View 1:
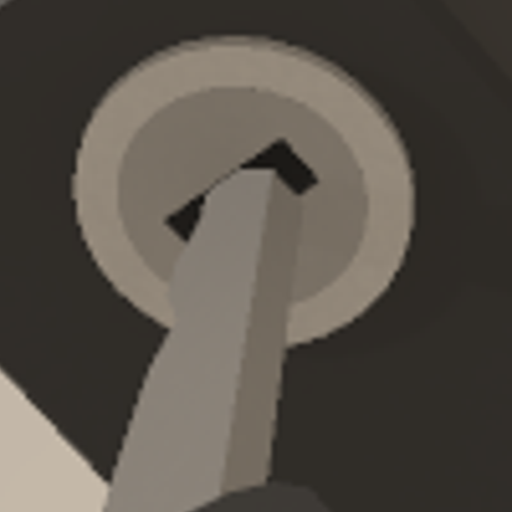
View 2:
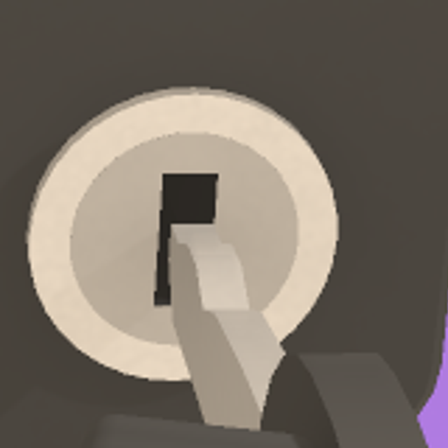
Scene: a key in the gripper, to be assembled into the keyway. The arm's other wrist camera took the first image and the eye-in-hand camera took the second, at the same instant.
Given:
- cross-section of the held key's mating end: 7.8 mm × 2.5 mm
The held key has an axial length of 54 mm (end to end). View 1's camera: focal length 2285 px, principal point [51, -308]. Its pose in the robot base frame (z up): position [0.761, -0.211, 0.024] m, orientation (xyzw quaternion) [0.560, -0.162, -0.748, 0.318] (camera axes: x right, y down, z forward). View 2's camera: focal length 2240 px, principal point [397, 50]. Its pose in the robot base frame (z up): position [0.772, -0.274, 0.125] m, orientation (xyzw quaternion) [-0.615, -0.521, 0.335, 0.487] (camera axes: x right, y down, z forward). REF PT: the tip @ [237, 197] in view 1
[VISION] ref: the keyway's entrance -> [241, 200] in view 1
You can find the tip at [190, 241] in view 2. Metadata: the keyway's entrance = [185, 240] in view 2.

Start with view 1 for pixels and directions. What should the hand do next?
It's lined up and straight, so push it straight in.
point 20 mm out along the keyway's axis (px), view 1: [201, 416]
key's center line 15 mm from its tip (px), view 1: [208, 352]
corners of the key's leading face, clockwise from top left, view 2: [171, 223], [213, 223], [210, 259], [168, 259]
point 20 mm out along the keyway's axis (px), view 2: [241, 392]
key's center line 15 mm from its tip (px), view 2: [232, 351]
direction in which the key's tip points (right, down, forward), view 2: [-0.23, -0.32, 0.92]
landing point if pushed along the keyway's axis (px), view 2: [190, 240]
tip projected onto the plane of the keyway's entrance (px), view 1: [238, 196]
